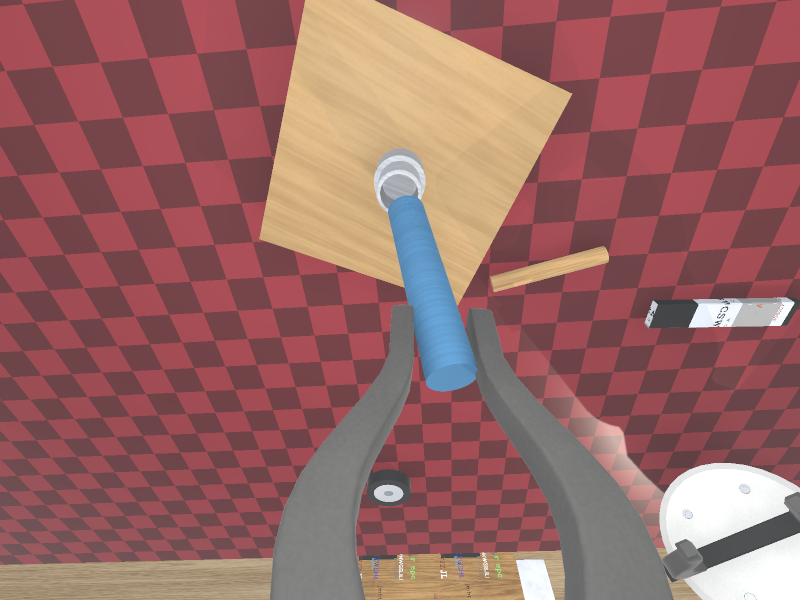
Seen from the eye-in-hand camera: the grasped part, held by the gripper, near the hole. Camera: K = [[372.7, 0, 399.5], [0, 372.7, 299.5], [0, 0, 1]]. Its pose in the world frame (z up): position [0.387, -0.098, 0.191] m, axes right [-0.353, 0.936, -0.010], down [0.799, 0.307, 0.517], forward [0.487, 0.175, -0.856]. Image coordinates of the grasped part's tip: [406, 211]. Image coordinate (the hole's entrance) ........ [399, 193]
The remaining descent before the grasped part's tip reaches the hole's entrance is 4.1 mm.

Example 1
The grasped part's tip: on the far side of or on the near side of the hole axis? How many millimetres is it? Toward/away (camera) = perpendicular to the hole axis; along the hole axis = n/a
far side, 5 mm

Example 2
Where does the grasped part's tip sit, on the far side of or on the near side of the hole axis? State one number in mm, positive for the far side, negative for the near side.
+5

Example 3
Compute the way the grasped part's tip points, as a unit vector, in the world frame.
[-0.22, -0.26, -0.94]

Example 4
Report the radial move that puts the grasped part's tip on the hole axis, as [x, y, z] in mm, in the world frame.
[-3.9, -4.1, 0.0]

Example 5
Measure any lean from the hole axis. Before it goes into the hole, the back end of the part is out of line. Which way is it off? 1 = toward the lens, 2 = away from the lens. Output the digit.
2

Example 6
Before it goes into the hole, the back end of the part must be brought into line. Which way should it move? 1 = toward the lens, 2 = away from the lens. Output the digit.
1

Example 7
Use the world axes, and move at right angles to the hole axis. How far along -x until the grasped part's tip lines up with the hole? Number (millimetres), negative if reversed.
+4

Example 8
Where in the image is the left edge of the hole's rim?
[380, 193]

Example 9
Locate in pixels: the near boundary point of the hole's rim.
[399, 174]

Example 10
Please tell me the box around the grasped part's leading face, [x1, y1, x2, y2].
[388, 195, 423, 225]

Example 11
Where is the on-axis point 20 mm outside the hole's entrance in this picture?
[398, 211]

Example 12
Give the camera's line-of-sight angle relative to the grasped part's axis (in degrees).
37°

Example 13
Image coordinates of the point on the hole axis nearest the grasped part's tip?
[399, 196]

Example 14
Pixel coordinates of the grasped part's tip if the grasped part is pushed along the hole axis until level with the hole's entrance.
[406, 207]

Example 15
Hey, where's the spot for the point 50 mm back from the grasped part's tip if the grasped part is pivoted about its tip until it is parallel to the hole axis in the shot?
[406, 275]

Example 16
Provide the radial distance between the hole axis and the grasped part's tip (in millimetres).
6 mm
